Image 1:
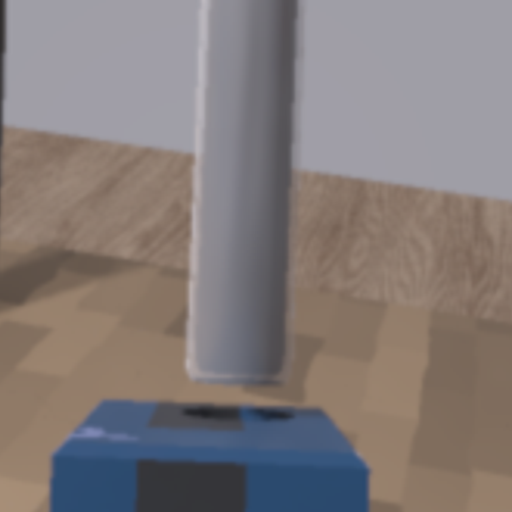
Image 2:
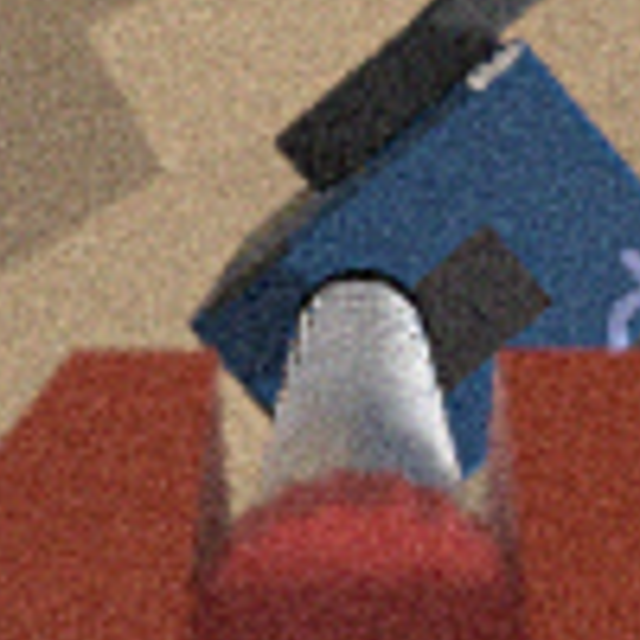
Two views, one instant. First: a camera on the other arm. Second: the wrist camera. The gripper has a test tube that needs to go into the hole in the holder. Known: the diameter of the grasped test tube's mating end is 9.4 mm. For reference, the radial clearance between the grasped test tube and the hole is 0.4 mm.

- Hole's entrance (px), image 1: [237, 413]
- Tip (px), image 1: [238, 381]
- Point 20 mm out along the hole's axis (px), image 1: [245, 187]
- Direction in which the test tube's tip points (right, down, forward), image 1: [-0.04, 1.00, -0.04]
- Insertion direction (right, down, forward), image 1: [-0.04, 1.00, -0.05]
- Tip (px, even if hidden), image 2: [358, 343]
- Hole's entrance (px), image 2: [360, 336]
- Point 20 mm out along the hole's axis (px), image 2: [360, 378]
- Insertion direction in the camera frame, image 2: [0.00, -0.22, 0.98]
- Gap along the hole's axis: 2.8 mm
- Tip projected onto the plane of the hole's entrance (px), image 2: [358, 338]
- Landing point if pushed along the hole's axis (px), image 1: [237, 413]
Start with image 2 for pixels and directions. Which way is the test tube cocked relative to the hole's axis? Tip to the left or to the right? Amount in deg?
0°
